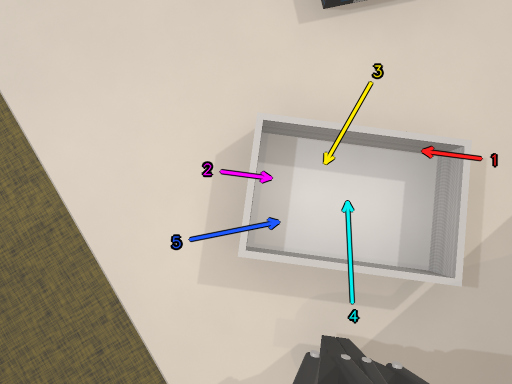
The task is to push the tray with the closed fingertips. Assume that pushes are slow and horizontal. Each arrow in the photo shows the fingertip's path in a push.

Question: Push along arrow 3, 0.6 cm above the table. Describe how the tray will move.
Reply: It slides, and turns counterclockwise by about 5° (seen from above).
